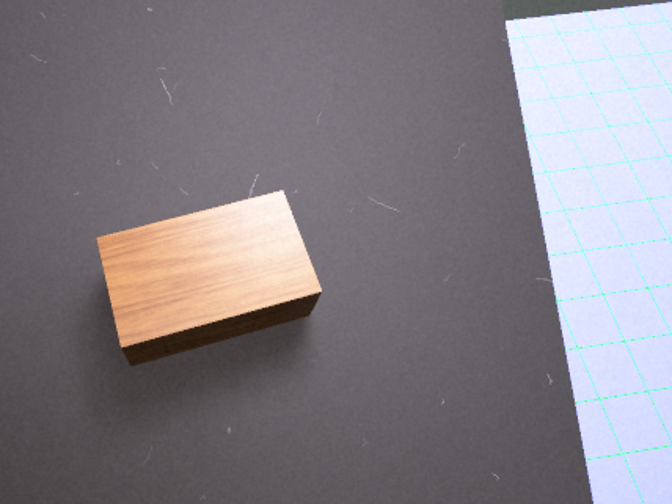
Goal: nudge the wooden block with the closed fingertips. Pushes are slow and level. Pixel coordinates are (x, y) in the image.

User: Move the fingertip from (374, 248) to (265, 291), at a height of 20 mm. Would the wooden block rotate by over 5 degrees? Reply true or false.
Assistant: true

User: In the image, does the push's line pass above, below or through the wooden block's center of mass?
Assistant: Below it

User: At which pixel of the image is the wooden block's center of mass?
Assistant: (207, 278)
